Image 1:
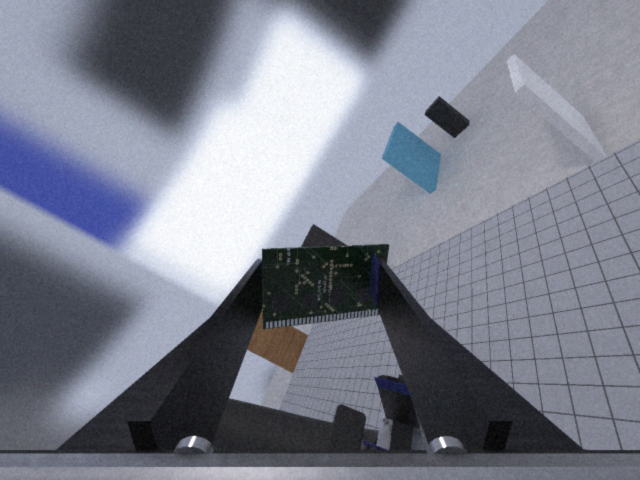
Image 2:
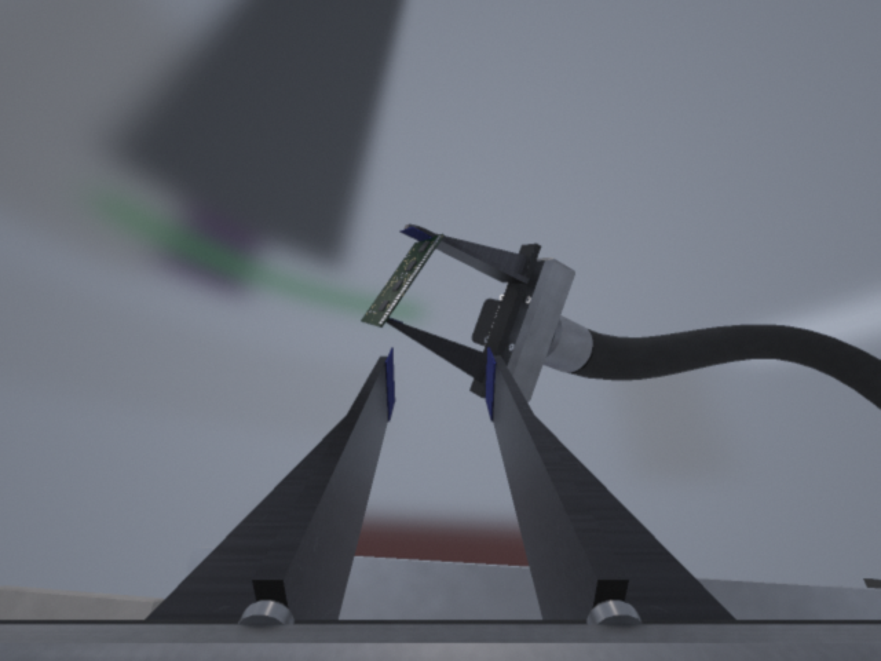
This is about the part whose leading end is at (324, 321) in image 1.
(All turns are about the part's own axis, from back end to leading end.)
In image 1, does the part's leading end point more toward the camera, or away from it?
away
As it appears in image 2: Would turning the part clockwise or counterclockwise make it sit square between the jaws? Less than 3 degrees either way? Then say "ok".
counterclockwise
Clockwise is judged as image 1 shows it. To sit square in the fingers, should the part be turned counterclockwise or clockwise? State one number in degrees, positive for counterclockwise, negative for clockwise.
-16
